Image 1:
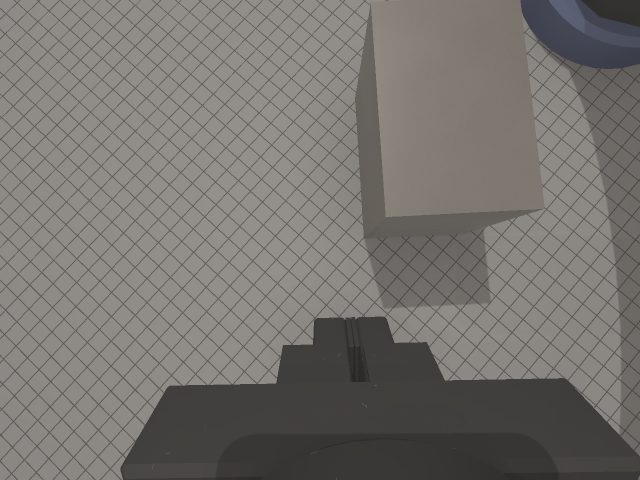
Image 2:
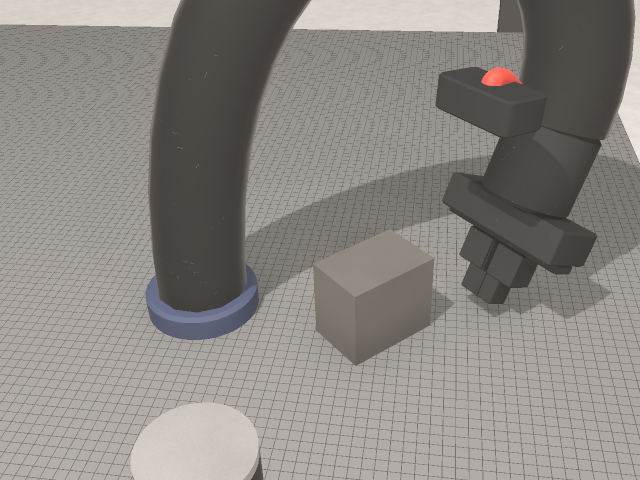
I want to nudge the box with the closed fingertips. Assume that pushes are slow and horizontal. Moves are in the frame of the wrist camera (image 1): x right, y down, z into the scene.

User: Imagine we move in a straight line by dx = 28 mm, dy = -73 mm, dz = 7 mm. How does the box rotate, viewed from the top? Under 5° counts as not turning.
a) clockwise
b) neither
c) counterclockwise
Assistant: b

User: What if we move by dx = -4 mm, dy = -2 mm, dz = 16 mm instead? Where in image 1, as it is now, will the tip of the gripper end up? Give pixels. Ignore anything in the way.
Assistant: (339, 322)

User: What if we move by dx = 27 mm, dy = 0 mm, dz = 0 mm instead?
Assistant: (412, 336)
